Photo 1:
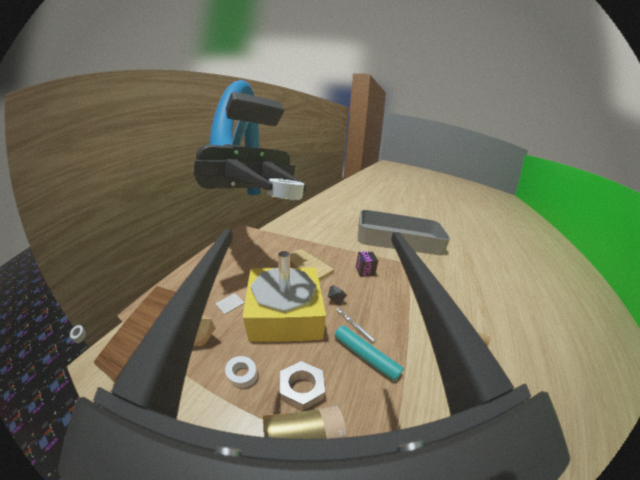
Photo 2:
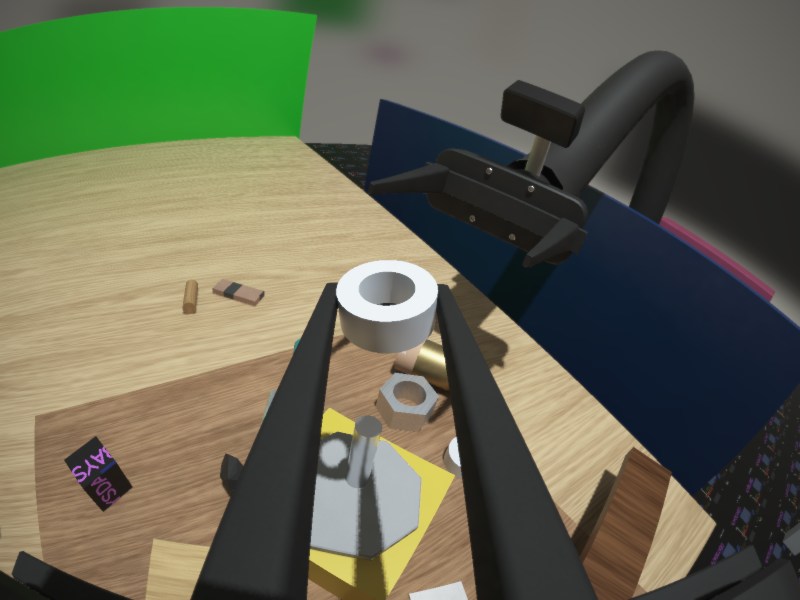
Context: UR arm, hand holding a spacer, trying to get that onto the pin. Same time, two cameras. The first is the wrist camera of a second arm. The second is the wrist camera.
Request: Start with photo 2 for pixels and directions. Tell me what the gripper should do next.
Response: Swing the spacer's back end 10° right and 6° farther from the camera, pivoting on its leading end. Shift the spacer 2 mm farther from the camera. Then guide it straight on.
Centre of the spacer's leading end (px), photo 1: (284, 195)
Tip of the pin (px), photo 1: (284, 254)
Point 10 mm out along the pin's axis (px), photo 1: (283, 245)
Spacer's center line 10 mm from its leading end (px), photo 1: (286, 184)
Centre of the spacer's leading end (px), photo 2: (387, 319)
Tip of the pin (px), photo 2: (368, 426)
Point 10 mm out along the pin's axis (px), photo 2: (371, 411)
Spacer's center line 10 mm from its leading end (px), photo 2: (387, 295)
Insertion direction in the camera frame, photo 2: [-0.19, 0.81, 0.55]
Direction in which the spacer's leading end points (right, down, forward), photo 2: [0.00, 0.78, 0.62]
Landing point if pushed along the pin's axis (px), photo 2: (364, 428)
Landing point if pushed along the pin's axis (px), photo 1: (284, 252)
